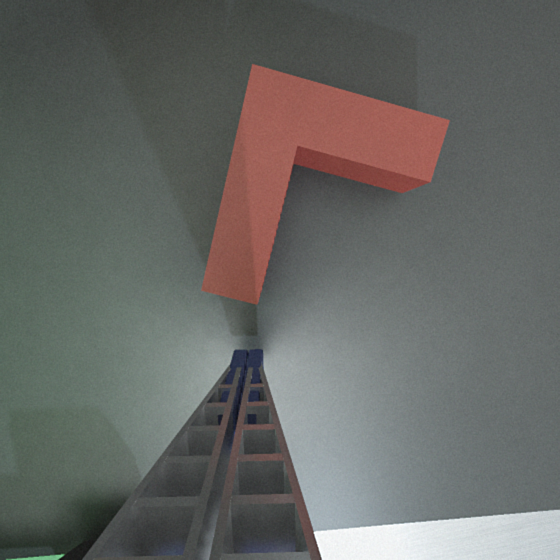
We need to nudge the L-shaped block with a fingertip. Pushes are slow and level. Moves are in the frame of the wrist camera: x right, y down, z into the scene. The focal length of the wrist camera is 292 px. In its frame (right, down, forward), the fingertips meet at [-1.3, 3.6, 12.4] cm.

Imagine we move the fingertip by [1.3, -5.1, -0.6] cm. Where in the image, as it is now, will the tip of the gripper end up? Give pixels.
[280, 241]

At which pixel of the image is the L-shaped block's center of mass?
[297, 176]

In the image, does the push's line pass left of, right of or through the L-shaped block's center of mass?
Through it

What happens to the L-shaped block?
It slides along with almost no turn.

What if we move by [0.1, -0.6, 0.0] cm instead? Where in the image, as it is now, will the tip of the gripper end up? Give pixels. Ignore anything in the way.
[252, 351]
